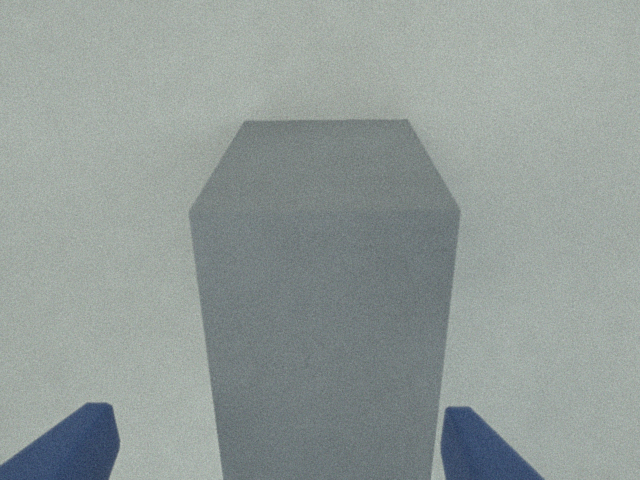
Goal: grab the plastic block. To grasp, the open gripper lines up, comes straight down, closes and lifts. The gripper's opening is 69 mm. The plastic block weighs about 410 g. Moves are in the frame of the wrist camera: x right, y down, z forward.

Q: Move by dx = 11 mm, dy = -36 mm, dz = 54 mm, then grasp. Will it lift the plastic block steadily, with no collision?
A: Yes.

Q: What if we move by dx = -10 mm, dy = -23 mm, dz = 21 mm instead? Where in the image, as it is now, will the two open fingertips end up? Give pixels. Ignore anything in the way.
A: (109, 301) and (384, 304)

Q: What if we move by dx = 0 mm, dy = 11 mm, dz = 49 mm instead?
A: (178, 405) and (405, 407)

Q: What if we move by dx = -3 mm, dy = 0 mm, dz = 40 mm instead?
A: (160, 375) and (400, 377)

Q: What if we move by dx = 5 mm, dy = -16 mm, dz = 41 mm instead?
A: (187, 319) and (425, 321)
